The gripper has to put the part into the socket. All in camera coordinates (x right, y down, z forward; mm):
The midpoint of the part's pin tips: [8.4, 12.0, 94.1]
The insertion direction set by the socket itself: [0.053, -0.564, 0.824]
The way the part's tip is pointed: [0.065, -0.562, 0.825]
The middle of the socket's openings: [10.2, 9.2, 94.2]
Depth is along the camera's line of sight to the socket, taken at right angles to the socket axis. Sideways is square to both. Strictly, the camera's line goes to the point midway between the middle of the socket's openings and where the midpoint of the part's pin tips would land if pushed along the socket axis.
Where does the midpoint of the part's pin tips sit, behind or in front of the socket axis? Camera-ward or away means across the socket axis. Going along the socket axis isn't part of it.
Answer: Behind

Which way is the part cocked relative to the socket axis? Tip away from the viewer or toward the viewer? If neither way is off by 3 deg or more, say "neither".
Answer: neither

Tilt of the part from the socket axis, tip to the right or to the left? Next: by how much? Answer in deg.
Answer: 1 deg right
